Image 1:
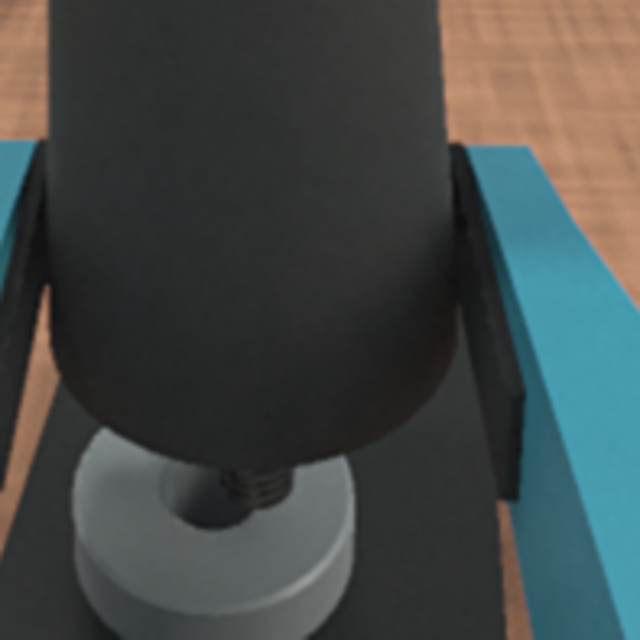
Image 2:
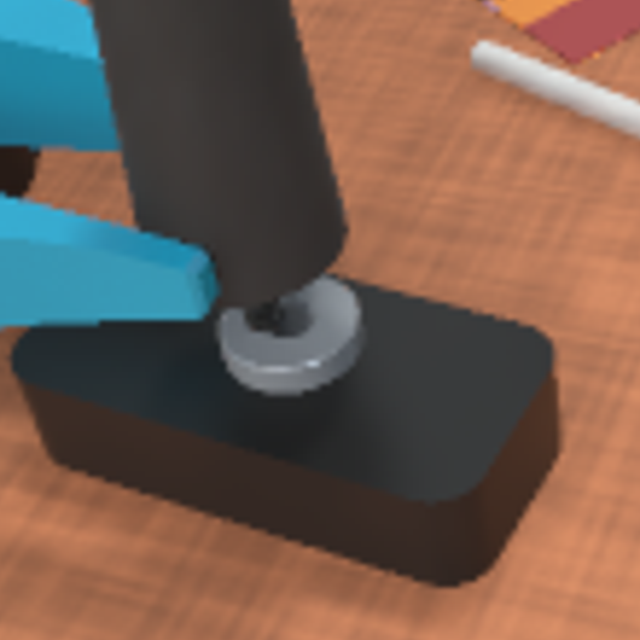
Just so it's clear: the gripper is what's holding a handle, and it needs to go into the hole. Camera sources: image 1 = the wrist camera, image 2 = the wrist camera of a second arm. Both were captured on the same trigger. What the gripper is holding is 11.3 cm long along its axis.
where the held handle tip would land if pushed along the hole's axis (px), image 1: (257, 506)
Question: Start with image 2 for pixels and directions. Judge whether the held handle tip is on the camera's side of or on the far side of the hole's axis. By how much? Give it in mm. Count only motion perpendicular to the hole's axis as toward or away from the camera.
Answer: 2 mm to the camera's side
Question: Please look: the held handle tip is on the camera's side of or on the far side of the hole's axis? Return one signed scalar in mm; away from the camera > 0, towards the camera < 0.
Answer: -2
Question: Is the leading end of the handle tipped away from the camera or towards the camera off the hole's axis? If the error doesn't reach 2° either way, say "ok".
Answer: ok
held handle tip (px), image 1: (257, 481)
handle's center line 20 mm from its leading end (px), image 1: (250, 262)
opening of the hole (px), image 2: (288, 319)
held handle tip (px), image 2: (264, 321)
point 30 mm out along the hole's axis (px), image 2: (251, 166)
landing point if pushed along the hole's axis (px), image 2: (267, 332)
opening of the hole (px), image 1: (213, 484)
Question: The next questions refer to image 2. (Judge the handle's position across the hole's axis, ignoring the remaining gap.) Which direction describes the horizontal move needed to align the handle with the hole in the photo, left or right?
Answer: Right
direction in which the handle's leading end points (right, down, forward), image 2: [0.09, 0.67, 0.74]
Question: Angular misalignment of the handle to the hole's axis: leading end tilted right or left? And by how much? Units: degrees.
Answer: 1° left
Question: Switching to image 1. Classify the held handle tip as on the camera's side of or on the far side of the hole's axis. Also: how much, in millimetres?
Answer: 2 mm to the camera's side
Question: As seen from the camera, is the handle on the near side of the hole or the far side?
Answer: near
